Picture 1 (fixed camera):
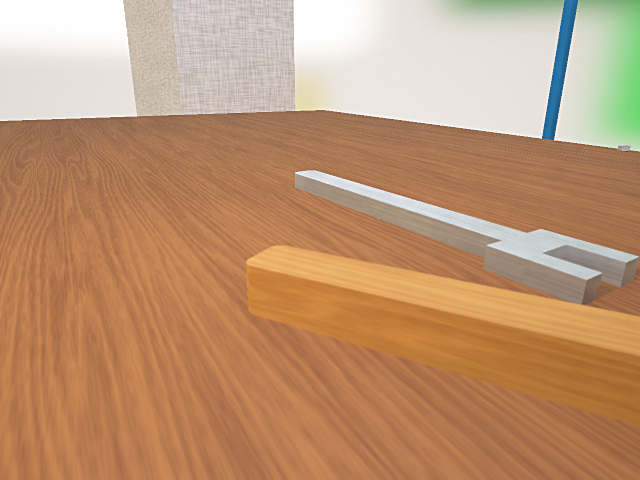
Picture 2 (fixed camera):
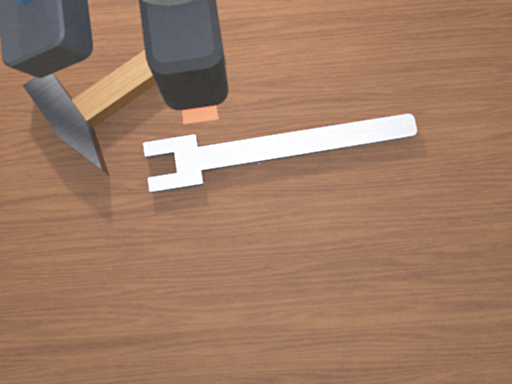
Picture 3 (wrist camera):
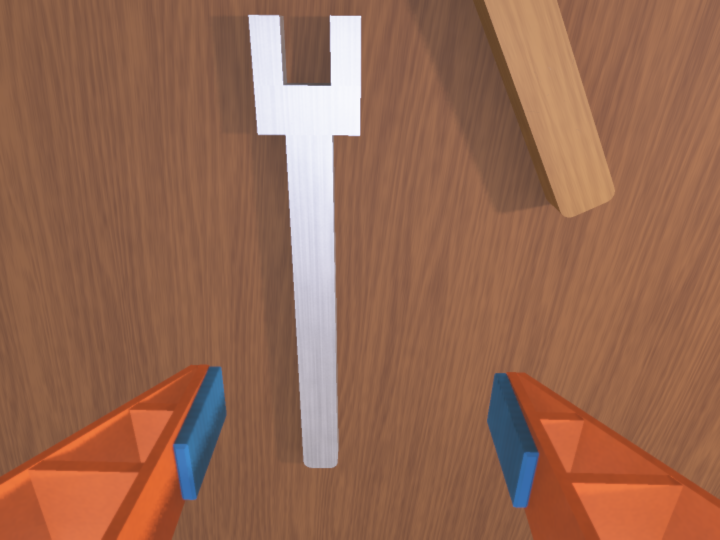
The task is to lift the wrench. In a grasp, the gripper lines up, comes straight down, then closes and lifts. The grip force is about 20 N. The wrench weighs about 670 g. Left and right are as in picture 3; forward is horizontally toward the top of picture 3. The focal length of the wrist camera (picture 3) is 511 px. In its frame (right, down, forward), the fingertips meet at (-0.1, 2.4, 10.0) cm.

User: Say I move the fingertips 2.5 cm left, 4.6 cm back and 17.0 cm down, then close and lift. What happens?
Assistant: It's held firmly, and lifts cleanly.

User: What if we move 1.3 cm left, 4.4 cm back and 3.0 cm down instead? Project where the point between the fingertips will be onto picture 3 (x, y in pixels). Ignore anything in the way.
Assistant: (315, 448)

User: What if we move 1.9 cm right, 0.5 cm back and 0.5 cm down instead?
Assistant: (449, 397)

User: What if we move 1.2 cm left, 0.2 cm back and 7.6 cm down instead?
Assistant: (323, 251)

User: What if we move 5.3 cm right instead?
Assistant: (627, 395)

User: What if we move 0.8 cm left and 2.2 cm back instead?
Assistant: (318, 474)

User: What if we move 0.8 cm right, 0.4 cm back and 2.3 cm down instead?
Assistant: (392, 345)

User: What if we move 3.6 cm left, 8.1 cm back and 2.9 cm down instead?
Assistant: (246, 538)

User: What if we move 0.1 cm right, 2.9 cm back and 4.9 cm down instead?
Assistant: (363, 366)
